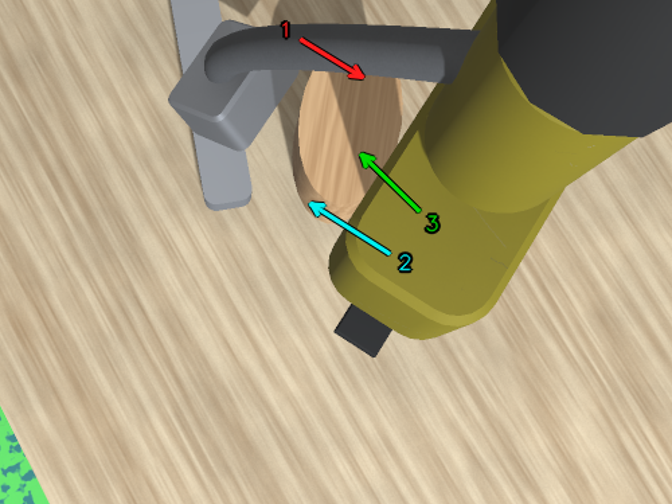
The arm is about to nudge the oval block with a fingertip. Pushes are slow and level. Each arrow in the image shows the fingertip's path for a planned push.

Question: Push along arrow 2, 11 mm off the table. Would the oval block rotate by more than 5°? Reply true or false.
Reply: true
